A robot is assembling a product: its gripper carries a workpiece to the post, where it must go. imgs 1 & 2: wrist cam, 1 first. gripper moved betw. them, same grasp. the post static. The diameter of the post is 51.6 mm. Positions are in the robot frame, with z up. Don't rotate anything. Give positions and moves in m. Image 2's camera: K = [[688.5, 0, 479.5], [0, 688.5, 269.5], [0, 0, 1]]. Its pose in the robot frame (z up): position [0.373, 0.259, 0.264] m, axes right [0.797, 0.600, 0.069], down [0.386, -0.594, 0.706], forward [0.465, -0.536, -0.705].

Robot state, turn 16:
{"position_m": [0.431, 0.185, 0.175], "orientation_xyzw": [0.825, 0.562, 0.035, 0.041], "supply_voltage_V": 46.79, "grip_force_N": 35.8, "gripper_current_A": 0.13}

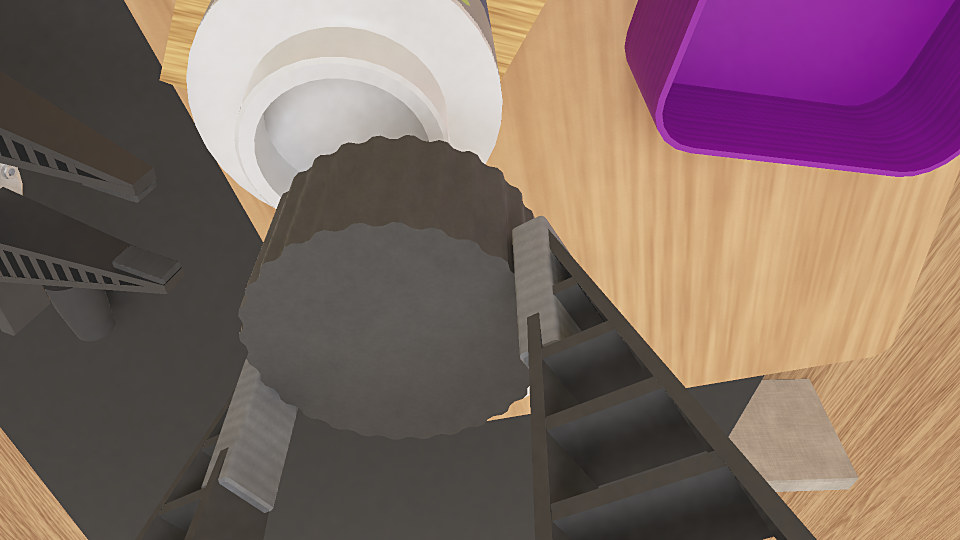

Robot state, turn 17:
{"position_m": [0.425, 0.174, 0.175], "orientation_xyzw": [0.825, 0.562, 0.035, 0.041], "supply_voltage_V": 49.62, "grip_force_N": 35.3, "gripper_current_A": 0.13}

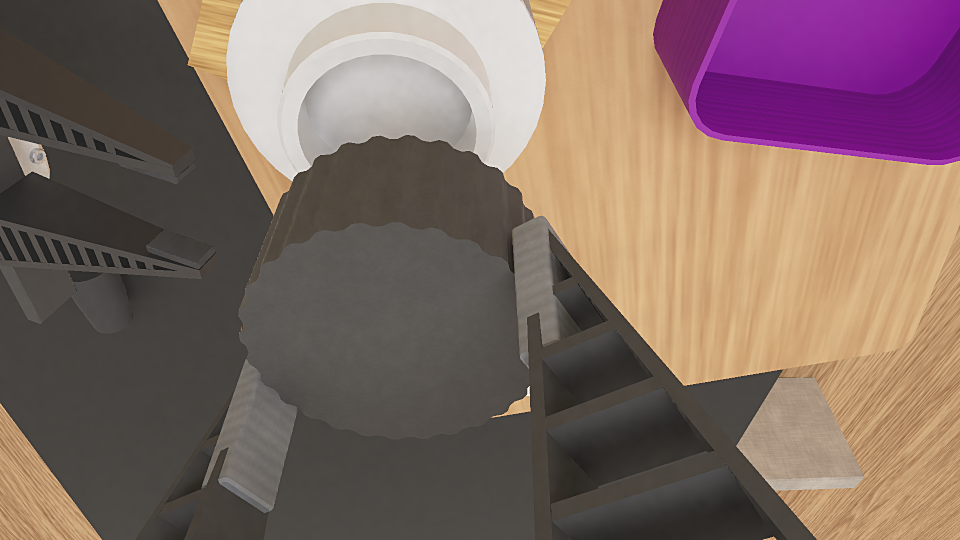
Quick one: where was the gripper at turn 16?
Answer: [0.431, 0.185, 0.175]
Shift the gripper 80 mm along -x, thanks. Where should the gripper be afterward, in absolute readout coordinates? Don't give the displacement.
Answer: [0.345, 0.174, 0.175]
